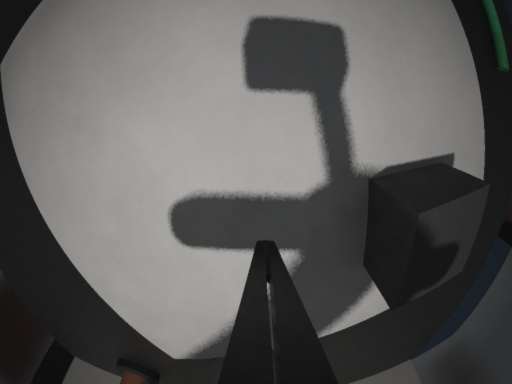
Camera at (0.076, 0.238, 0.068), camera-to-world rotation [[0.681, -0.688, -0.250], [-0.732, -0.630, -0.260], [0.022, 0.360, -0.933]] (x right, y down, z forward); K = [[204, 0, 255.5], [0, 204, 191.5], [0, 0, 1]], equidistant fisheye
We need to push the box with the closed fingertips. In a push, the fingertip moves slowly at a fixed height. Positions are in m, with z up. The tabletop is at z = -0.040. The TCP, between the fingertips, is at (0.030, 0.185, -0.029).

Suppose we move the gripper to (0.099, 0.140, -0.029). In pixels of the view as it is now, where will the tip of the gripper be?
(390, 209)

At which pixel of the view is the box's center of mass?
(425, 231)

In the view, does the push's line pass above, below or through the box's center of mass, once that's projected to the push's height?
Above it

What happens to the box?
It slides, and turns clockwise by about 15° (seen from above).
